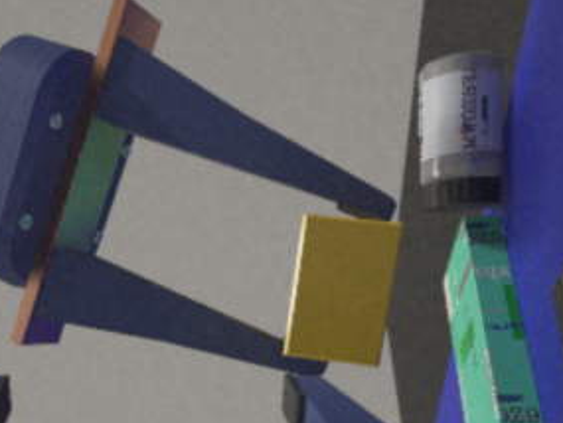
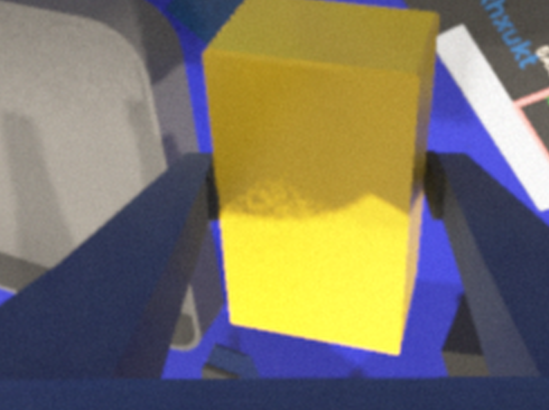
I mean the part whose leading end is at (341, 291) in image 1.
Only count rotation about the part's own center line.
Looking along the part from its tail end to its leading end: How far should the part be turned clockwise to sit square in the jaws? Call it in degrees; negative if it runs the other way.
-14.1
